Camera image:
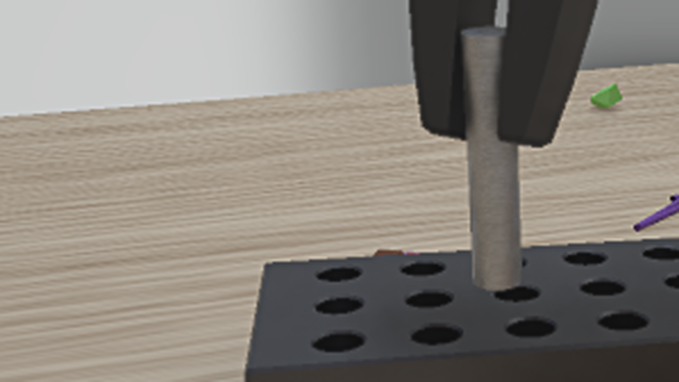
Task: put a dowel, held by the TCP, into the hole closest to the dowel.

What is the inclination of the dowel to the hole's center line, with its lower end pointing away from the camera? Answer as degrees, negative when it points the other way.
2
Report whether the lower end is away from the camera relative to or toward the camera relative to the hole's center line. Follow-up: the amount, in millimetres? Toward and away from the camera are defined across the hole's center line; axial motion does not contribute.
Toward, 1.8 mm
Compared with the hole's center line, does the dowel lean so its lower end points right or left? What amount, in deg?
Right, 1 degree
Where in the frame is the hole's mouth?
(530, 326)
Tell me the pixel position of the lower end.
(497, 280)
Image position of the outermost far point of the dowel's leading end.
(497, 270)
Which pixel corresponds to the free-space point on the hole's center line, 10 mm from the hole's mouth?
(530, 285)
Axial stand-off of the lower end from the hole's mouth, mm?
12.0 mm
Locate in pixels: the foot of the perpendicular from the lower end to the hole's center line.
(530, 276)
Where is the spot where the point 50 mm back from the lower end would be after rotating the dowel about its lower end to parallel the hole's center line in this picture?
(493, 51)
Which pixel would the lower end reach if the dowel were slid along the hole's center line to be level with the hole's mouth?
(498, 330)
